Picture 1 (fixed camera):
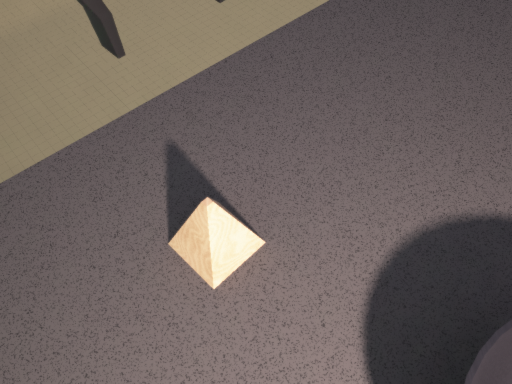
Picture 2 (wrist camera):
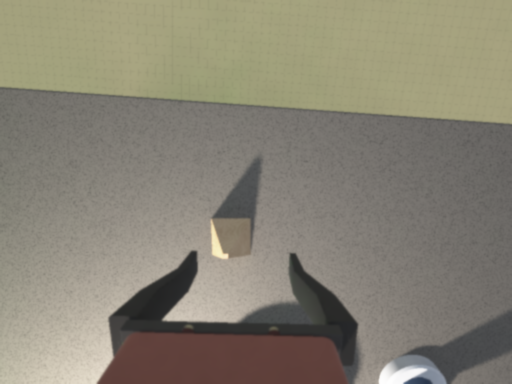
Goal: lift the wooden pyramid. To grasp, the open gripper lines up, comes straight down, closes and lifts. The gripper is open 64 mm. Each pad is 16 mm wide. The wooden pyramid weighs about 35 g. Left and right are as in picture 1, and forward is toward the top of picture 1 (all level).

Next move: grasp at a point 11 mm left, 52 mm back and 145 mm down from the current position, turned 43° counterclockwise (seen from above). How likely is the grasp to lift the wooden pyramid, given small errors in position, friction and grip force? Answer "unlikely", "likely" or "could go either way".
unlikely
